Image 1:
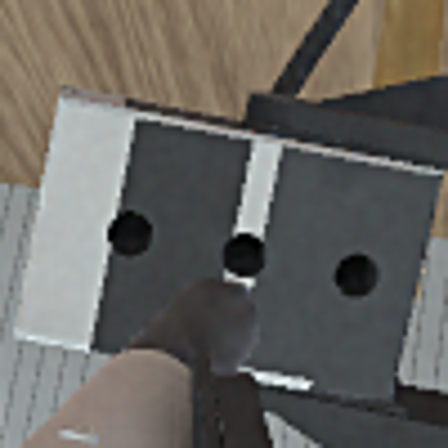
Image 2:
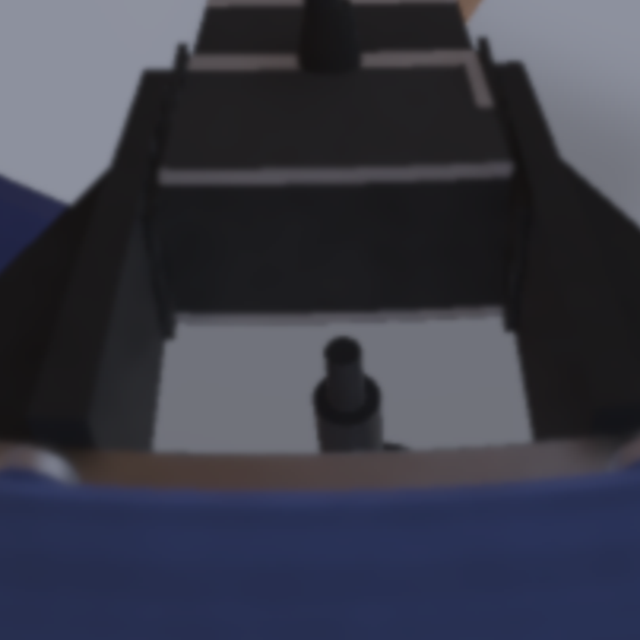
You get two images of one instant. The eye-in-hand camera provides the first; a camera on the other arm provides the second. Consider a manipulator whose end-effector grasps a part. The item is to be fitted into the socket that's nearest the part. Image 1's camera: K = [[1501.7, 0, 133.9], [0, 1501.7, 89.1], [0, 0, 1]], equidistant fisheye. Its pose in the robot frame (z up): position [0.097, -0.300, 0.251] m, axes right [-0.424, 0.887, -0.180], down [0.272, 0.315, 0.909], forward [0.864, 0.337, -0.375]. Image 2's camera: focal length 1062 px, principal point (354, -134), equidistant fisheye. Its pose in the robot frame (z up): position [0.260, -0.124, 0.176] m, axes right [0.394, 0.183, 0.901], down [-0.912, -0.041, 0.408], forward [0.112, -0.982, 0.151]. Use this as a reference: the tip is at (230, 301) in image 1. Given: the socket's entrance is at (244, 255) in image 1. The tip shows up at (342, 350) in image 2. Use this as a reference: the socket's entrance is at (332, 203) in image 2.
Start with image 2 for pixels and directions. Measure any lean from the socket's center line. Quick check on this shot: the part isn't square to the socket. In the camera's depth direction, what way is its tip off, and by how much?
Toward the camera, 15°
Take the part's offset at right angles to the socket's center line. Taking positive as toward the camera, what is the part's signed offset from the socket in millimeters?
-3.8 mm
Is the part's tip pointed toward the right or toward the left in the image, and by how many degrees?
Toward the left, 2°
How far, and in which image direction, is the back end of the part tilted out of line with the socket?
2° to the right
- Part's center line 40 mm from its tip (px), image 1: (139, 417)
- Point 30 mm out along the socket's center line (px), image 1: (279, 318)
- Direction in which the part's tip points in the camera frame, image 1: [0.22, -0.07, 0.97]
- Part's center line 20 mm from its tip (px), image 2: (350, 436)
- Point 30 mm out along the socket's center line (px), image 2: (338, 415)
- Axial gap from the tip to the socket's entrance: 0.0230 m
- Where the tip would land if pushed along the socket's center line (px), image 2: (338, 183)
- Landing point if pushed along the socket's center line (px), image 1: (210, 255)
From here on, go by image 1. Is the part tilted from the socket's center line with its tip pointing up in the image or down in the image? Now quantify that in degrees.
Down, 1°
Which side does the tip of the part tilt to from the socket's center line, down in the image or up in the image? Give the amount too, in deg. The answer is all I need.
Down, 1°
